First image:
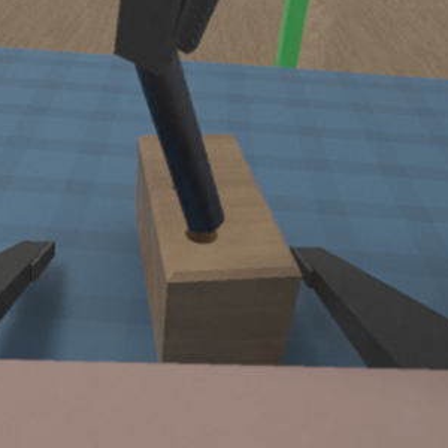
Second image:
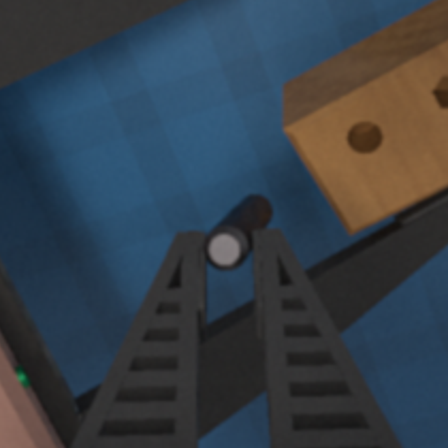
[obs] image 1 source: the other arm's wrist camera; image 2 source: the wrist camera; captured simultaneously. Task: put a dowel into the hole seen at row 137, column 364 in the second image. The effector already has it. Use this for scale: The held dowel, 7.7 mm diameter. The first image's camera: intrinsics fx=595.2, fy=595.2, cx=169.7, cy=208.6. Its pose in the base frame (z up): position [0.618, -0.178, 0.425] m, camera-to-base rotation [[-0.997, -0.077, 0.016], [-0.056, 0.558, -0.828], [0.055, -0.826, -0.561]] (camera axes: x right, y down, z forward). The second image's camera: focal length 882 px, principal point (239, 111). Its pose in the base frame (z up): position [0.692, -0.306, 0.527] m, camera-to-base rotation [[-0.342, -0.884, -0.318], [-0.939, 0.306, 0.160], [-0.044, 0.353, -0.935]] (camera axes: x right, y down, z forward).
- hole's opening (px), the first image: (201, 234)
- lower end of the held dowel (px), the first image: (207, 226)
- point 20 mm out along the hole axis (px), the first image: (208, 165)
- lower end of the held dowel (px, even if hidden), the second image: (255, 210)
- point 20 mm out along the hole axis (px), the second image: (373, 173)
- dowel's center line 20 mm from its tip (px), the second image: (243, 225)
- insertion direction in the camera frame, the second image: [0.04, -0.35, 0.93]
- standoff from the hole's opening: 21.1 mm
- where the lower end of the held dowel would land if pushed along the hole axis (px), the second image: (258, 170)
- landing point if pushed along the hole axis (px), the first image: (198, 306)

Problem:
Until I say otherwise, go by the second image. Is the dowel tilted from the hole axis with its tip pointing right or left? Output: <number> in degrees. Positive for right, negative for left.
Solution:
3

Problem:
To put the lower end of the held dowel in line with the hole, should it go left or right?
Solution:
right

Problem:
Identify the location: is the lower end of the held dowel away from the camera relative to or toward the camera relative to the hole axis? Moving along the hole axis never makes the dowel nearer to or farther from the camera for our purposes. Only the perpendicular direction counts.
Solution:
away

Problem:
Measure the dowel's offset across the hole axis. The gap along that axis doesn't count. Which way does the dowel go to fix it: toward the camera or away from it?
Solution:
Toward the camera, 6.2 mm.

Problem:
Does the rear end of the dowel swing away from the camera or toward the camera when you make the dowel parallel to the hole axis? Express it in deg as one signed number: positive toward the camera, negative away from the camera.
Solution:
-19

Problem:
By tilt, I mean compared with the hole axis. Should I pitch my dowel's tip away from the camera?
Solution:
No.
